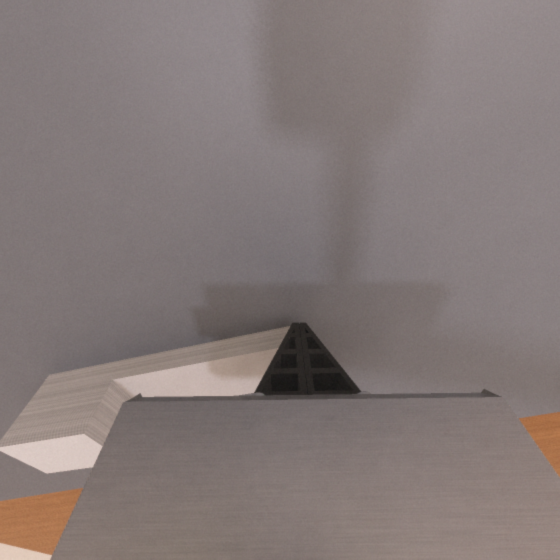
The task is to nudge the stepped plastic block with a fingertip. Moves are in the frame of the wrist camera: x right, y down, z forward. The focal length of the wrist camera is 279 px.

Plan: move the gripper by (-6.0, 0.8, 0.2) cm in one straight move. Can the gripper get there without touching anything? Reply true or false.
true

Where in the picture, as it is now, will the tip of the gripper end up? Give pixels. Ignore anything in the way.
(183, 340)

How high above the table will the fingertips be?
1.1 cm

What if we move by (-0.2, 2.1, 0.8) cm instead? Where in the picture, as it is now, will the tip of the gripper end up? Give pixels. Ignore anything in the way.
(294, 362)

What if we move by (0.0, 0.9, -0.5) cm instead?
(299, 345)

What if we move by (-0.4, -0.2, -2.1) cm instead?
(294, 328)
